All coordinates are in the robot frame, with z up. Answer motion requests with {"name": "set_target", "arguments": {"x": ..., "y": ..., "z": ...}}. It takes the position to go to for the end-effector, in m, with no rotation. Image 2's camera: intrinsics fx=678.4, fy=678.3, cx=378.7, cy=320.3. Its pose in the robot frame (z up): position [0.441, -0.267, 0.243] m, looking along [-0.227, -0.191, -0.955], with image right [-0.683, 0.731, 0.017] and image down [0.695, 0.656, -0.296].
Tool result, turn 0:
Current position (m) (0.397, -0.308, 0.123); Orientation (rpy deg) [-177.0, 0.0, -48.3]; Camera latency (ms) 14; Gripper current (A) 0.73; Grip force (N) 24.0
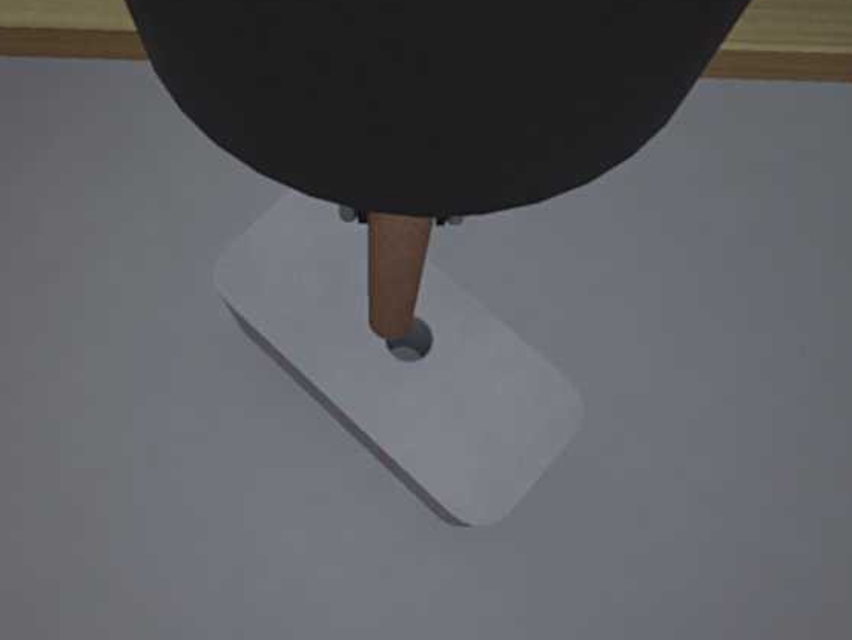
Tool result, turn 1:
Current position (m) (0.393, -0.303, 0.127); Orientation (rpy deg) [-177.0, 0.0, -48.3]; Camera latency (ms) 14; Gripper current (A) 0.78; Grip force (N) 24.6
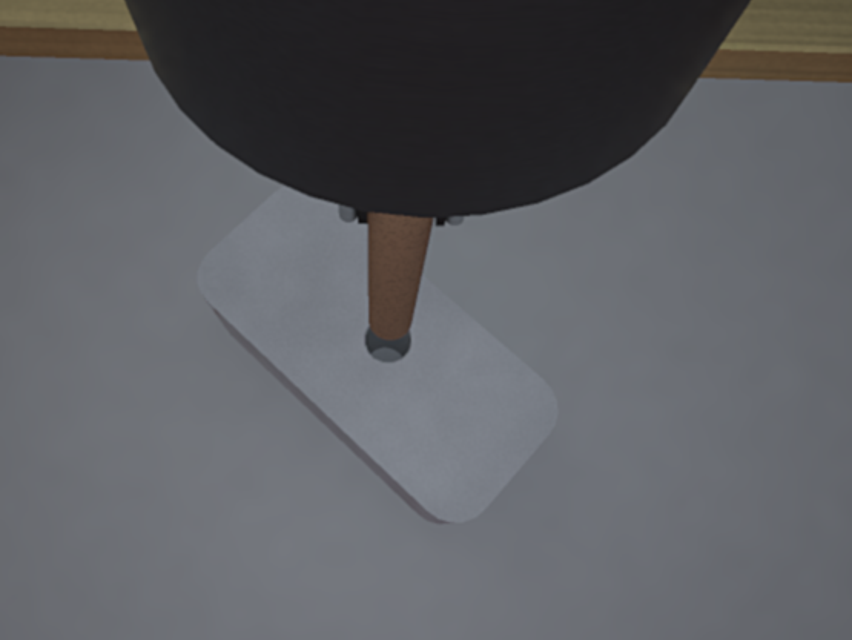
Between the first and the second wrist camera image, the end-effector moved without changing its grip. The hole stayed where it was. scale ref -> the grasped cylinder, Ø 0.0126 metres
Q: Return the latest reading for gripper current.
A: 0.78 A
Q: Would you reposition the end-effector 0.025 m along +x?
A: {"name": "set_target", "arguments": {"x": 0.418, "y": -0.303, "z": 0.127}}
